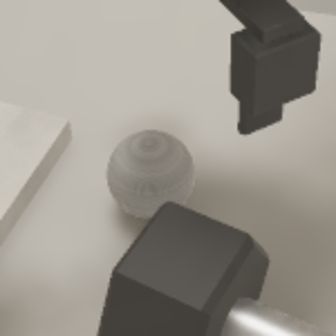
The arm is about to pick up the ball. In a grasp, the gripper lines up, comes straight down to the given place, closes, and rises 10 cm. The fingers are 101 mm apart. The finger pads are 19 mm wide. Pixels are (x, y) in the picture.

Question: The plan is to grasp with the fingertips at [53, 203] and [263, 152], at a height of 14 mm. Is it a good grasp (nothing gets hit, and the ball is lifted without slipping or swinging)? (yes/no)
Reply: yes
